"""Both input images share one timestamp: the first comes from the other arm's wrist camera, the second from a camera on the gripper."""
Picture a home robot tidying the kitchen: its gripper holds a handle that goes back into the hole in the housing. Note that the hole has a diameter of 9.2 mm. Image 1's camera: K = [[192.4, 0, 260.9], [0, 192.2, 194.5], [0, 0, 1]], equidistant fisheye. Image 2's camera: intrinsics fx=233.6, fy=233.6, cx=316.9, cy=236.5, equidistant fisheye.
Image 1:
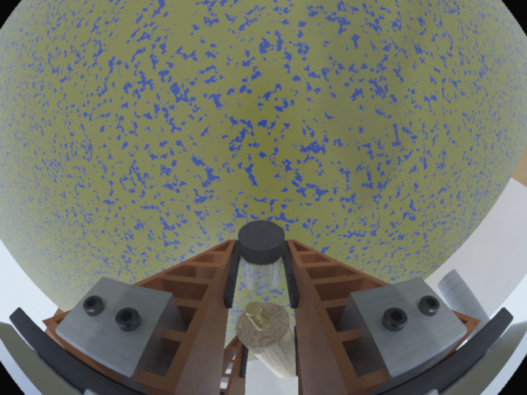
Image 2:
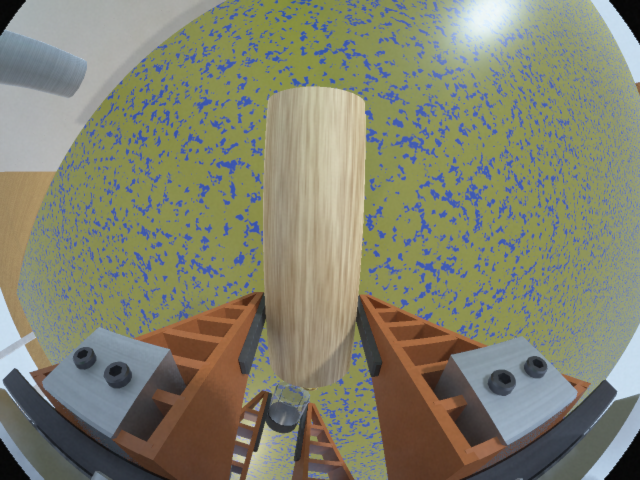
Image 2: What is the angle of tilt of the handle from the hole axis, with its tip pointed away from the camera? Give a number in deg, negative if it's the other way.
9
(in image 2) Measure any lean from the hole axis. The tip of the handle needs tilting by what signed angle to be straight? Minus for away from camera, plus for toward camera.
+9°
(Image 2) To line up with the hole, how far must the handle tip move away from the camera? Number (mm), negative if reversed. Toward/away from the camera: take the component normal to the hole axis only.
5.3
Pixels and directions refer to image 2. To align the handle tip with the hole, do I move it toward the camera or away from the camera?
away
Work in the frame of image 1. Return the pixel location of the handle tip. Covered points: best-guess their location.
[253, 308]
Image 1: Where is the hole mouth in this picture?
[261, 278]
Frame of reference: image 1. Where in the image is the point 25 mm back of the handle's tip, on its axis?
[267, 332]
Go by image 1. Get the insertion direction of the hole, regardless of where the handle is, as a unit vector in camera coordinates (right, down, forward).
[0.00, -0.89, -0.46]
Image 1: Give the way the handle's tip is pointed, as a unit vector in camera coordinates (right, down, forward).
[-0.27, -0.90, -0.35]
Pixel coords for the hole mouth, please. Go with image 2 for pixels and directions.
[292, 393]
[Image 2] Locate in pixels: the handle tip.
[309, 383]
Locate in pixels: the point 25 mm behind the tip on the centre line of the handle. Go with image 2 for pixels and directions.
[310, 332]
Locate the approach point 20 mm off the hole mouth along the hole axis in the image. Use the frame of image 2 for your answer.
[305, 360]
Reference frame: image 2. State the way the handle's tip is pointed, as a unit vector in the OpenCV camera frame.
[-0.03, 0.96, 0.26]
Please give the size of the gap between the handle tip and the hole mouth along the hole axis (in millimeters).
14.2
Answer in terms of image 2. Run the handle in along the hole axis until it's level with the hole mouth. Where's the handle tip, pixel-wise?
[299, 405]
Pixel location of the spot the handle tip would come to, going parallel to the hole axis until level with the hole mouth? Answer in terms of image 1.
[251, 290]
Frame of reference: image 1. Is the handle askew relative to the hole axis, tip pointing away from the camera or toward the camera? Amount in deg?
7° away
